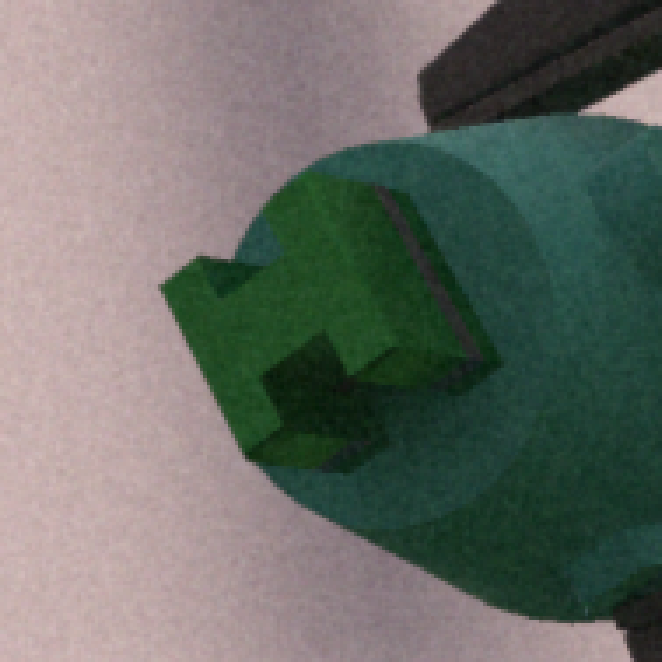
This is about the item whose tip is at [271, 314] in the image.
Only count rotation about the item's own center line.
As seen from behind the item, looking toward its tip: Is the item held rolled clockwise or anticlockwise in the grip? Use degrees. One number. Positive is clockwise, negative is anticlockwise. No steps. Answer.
9
